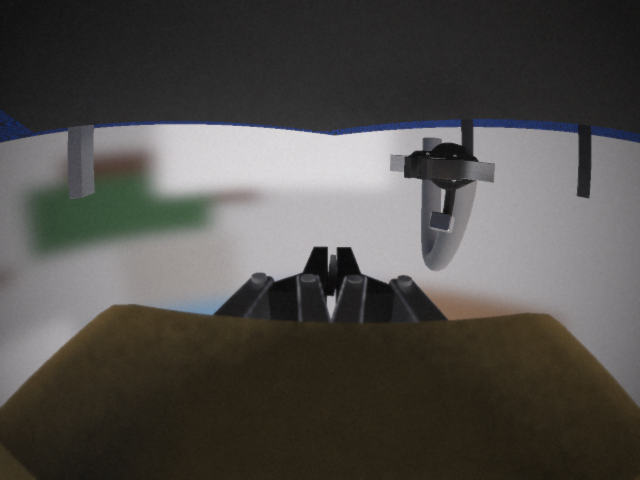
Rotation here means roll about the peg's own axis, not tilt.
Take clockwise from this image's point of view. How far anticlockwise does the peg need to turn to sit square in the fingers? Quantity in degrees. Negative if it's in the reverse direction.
7
